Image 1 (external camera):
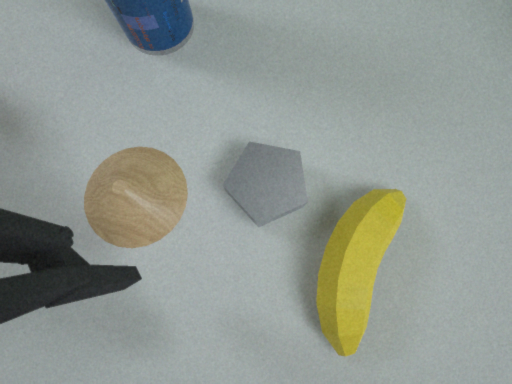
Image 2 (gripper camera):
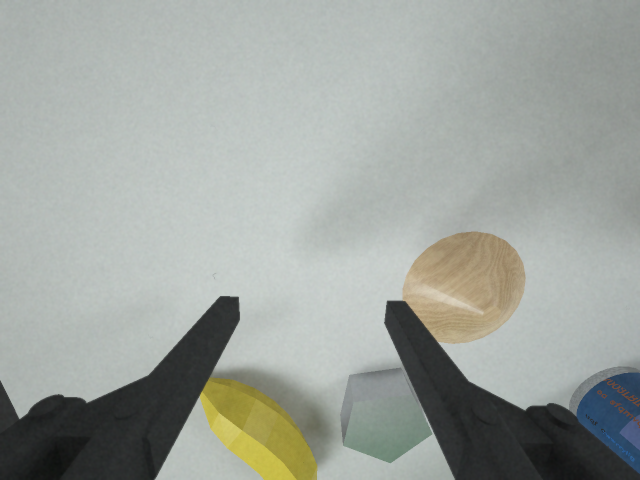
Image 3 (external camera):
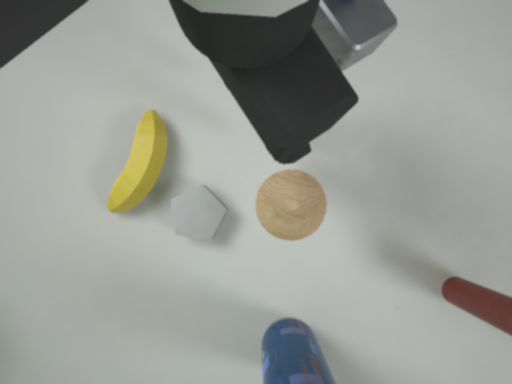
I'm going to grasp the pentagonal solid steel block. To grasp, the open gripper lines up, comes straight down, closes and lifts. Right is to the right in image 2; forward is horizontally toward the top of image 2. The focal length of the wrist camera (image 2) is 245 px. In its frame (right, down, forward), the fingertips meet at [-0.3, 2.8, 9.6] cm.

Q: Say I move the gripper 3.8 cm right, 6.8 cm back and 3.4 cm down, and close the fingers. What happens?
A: It's held firmly, and lifts cleanly.
